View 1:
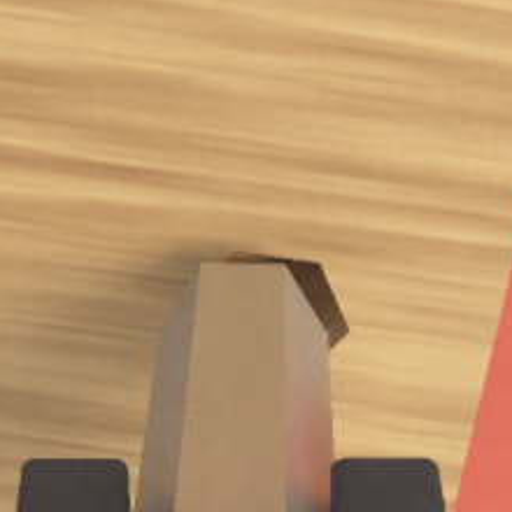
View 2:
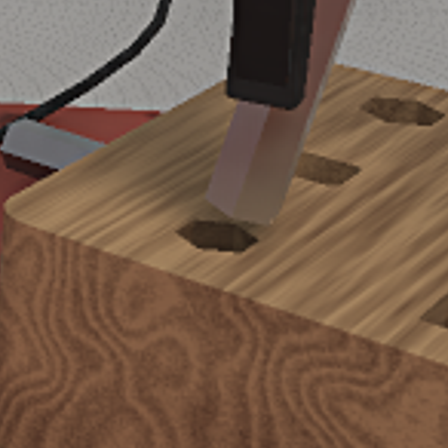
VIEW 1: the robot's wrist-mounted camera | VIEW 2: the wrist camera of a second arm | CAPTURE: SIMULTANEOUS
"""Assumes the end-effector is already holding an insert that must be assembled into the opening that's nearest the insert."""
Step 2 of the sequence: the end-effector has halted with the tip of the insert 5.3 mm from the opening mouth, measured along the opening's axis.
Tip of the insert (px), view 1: (243, 333)
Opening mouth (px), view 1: (264, 319)
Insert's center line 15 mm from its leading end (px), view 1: (238, 449)
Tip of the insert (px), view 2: (241, 206)
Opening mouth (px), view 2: (216, 236)
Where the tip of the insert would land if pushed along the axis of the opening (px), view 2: (238, 236)
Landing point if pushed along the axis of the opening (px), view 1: (242, 286)
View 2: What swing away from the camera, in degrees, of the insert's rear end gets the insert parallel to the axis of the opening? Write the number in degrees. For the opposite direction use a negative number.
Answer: 0
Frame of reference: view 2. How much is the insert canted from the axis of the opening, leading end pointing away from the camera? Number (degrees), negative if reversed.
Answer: 0
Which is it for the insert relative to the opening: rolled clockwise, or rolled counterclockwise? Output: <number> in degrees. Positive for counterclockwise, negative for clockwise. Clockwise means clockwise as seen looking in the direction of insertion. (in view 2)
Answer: 10
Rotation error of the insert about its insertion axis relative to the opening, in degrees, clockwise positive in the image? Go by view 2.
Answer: -10
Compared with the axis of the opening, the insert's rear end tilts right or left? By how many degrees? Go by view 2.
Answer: 12° right
